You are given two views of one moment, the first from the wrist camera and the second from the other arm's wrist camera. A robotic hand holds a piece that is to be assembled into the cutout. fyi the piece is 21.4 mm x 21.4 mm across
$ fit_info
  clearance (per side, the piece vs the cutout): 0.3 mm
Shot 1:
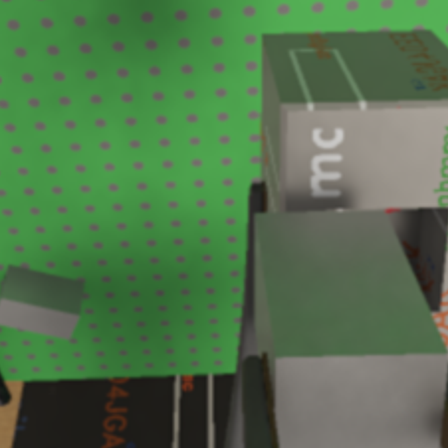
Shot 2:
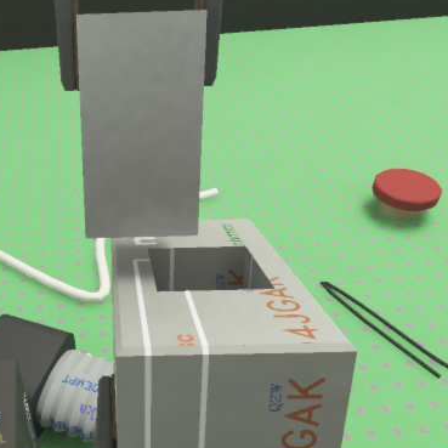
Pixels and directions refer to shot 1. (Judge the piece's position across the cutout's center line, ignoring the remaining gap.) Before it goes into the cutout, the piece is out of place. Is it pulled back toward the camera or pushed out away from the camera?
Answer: Pulled back
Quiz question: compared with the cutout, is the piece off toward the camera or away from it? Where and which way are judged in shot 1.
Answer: Toward it
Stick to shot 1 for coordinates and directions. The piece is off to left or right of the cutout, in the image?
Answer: Left
